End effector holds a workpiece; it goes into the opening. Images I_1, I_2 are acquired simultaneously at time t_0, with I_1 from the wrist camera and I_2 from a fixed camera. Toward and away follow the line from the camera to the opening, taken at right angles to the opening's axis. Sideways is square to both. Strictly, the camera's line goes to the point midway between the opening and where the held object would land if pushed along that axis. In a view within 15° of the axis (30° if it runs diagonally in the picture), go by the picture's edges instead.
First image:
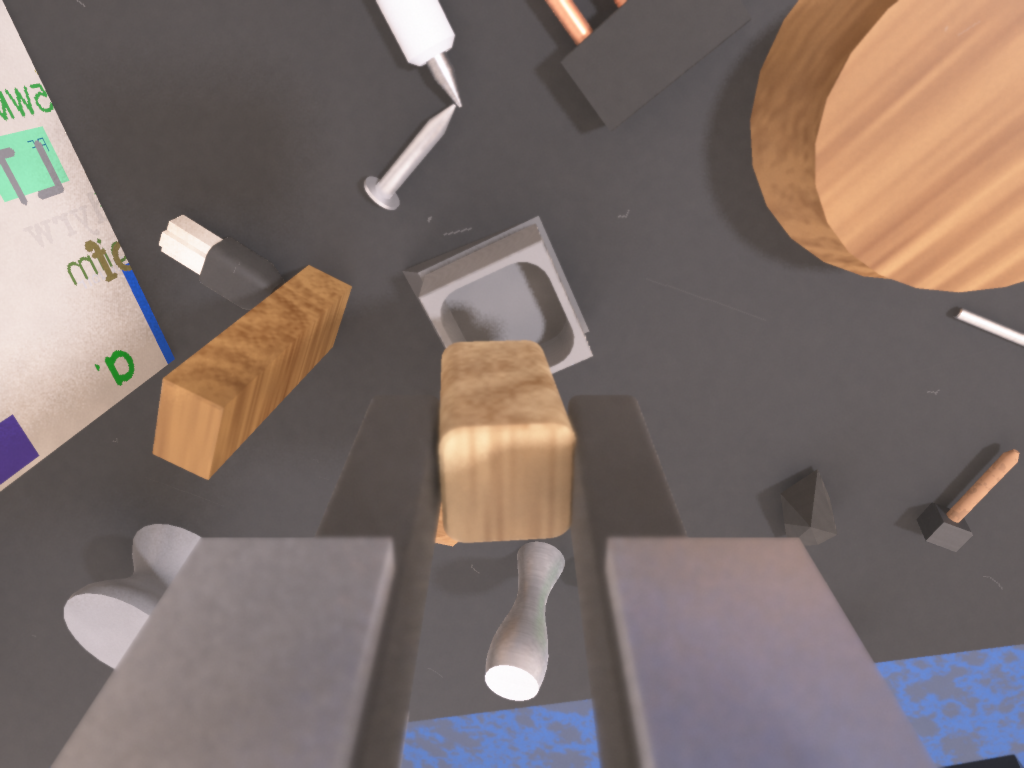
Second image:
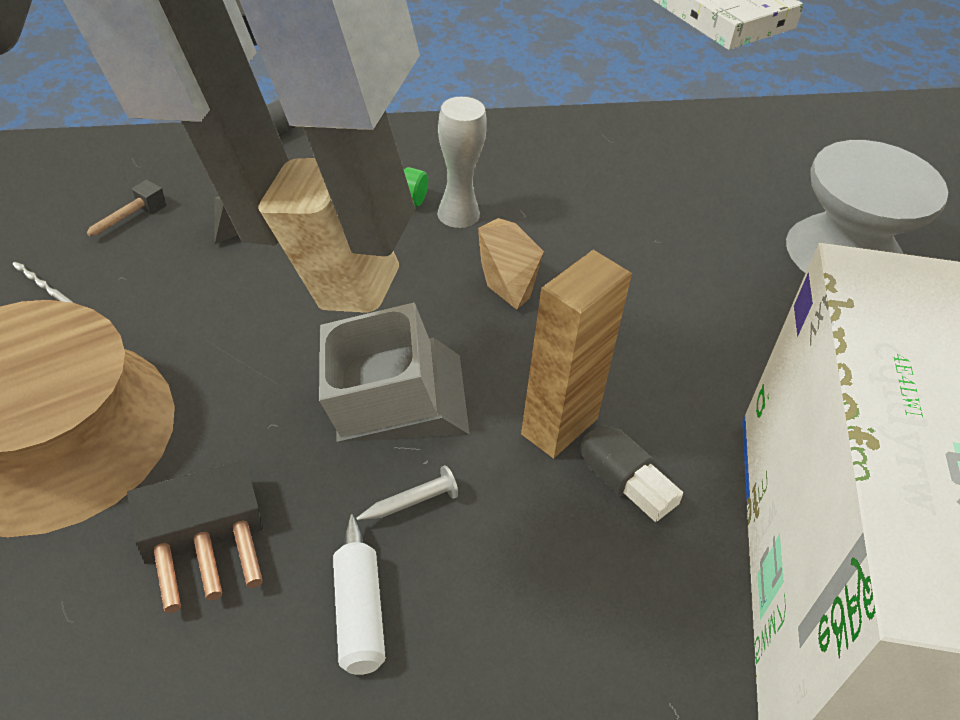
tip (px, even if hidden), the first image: (493, 387)
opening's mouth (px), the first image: (508, 328)
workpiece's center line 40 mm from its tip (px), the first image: (507, 477)
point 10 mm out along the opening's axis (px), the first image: (509, 341)
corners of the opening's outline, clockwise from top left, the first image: (429, 301), (537, 251), (583, 353), (481, 397)
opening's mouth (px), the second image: (367, 349)
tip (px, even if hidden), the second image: (359, 285)
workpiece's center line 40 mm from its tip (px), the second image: (308, 192)
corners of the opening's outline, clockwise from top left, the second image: (325, 327), (408, 307), (413, 372), (324, 393)
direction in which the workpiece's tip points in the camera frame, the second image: [0.27, 0.62, 0.74]
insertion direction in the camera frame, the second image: [0.22, 0.63, 0.74]
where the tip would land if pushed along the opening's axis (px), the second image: (384, 339)
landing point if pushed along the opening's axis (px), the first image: (492, 344)

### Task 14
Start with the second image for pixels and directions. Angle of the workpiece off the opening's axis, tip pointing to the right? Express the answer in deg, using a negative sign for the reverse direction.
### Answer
3

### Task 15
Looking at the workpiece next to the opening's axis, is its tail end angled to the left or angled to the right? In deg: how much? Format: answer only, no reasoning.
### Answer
left, 3°

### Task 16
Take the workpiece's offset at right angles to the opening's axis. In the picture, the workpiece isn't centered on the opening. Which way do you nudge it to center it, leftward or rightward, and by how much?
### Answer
Leftward, 6 mm

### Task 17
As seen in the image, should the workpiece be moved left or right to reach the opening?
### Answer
Left

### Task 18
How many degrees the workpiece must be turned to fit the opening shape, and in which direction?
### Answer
25° counterclockwise

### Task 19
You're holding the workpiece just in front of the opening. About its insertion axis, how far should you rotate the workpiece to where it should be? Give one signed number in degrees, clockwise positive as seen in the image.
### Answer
-25°
